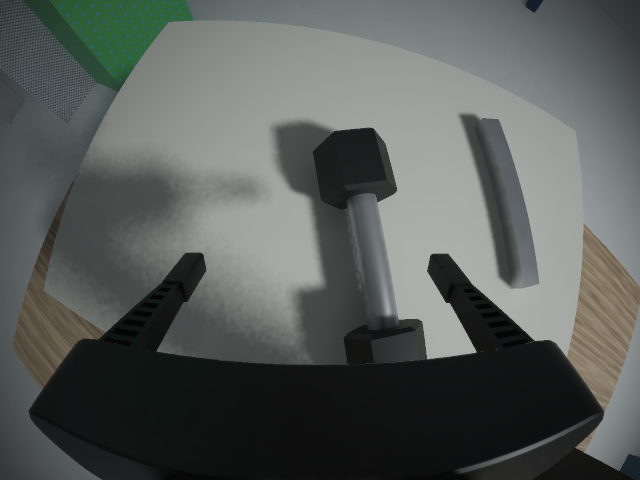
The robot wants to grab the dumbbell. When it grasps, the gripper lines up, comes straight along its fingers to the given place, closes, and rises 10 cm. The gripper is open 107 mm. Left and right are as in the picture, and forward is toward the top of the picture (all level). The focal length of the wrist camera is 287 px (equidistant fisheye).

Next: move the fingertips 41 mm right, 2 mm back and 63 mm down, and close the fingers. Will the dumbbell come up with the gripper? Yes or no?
No

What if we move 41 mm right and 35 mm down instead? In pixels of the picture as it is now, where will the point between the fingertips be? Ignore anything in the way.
(386, 268)

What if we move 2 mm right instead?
(321, 263)

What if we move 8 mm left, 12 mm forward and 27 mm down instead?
(302, 246)

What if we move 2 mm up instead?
(316, 263)

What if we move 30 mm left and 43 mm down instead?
(268, 269)

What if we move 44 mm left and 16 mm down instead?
(233, 265)

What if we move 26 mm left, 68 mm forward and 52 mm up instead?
(246, 65)

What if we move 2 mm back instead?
(316, 267)
